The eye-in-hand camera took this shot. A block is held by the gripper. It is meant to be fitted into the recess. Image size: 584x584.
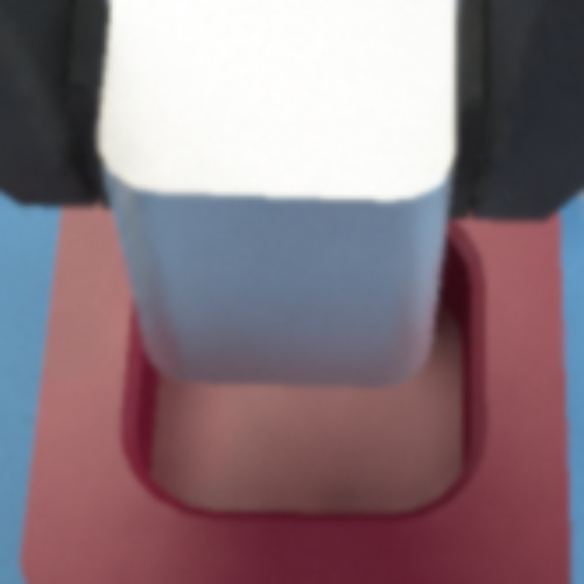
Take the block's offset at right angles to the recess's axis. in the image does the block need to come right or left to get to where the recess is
right
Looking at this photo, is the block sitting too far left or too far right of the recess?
It's sitting too far left.
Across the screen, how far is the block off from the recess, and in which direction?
1.0 mm to the left
